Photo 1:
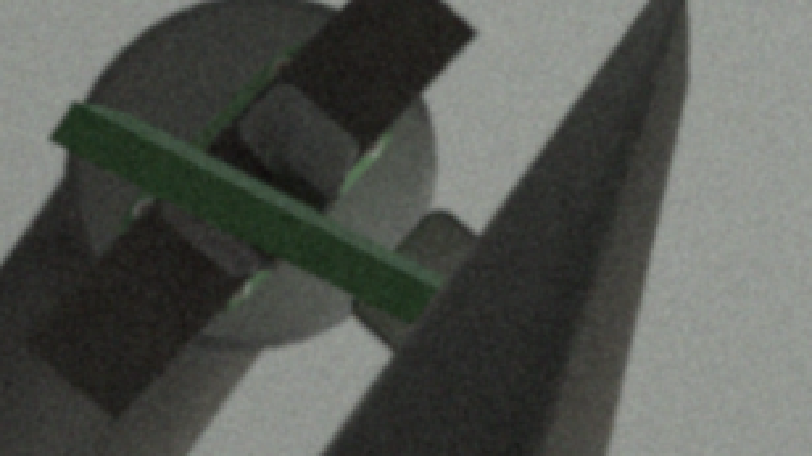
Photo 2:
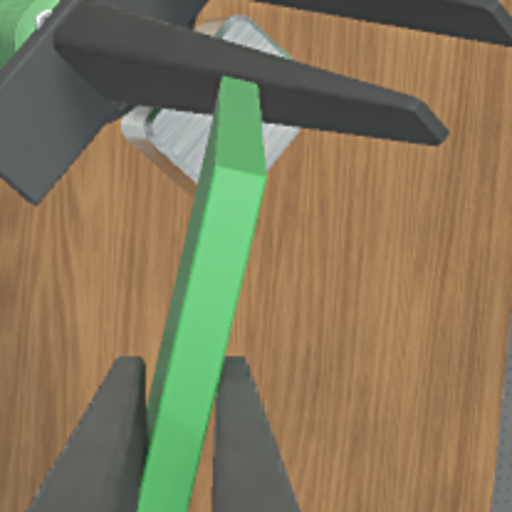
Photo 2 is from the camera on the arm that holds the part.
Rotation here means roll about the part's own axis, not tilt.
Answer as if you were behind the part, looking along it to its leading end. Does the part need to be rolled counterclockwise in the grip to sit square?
yes
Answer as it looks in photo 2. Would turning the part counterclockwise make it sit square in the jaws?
yes
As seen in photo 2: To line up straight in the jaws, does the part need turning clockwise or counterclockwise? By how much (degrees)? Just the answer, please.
counterclockwise, 13°
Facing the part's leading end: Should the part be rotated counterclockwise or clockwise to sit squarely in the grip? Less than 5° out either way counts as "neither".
clockwise
